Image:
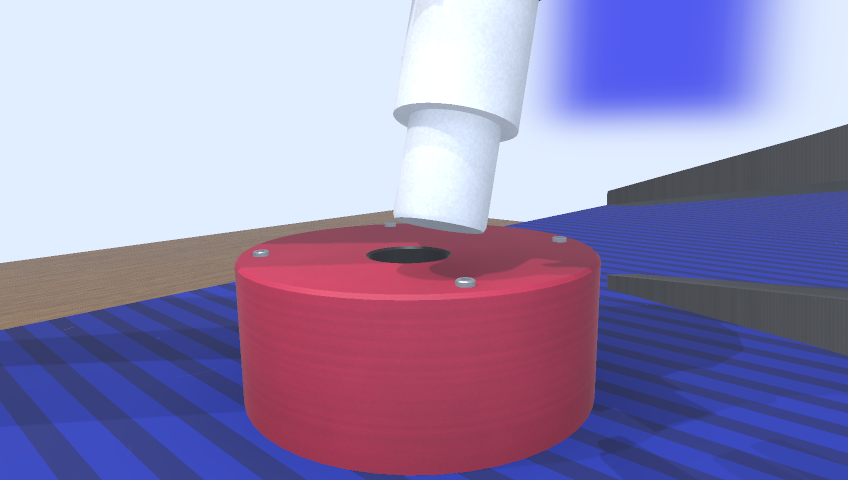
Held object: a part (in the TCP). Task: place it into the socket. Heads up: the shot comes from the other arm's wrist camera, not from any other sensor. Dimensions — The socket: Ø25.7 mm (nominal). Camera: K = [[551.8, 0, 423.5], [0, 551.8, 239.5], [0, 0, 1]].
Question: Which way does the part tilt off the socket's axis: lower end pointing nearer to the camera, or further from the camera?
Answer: nearer
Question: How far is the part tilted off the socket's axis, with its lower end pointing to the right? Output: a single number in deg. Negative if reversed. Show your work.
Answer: Lower end at (438, 225)
50 mm back along its center line: (467, 48)
If it were straight, that would be at (437, 32)
The difference has a component of 32.3 px to the right
At about 3.76 px/mm, that's 32.3 / 3.76 = 8.6 mm
Its top leans asin(8.6 / 50) = 10° that way, so its lower end points to the left
Answer: -10
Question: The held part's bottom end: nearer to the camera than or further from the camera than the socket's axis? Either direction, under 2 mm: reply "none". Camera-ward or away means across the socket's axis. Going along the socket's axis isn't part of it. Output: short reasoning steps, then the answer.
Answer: Lower end at (438, 225), socket at (408, 254)
Gap along the axis ≈ 12.8 mm
Pushed straight in, it lands at (439, 271)
Its miss has a component of 18.0 px nearer to the camera
Scale that way ≈ 0.72 px/mm
Offset = 18.0 / 0.72 = 25.0 mm
Answer: nearer
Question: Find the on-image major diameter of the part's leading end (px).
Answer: 89 px
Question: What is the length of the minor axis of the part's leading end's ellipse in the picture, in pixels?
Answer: 9 px
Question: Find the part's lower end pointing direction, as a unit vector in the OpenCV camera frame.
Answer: [-0.16, 0.98, -0.07]
